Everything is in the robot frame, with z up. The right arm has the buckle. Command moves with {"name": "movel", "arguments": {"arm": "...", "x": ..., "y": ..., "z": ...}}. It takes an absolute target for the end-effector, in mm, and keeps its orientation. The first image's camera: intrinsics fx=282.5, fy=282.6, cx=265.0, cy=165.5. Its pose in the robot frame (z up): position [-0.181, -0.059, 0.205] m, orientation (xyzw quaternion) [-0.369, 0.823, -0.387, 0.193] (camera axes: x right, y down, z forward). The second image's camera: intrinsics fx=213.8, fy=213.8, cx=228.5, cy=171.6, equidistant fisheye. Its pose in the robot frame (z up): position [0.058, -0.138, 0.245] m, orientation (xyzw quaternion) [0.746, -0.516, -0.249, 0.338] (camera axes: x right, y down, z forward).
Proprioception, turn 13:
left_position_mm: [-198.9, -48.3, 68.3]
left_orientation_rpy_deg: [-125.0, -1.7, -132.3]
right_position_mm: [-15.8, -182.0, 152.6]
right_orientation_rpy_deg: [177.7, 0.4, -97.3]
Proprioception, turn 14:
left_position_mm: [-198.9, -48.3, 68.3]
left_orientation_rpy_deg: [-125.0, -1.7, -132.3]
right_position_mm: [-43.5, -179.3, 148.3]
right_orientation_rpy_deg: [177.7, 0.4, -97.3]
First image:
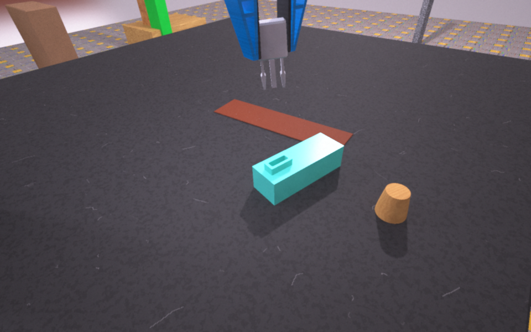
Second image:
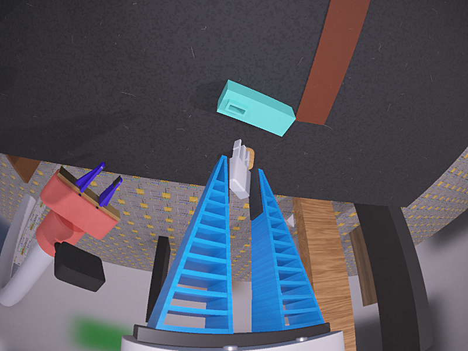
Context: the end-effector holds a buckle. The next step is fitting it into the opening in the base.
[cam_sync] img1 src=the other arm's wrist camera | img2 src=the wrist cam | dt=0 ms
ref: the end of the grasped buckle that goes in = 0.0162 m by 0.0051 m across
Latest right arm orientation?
[177.7, 0.4, -97.3]
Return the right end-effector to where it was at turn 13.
{"name": "movel", "arguments": {"arm": "right", "x": -15.8, "y": -182.0, "z": 152.6}}
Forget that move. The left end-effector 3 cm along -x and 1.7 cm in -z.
{"name": "movel", "arguments": {"arm": "left", "x": -228.9, "y": -48.3, "z": 51.3}}
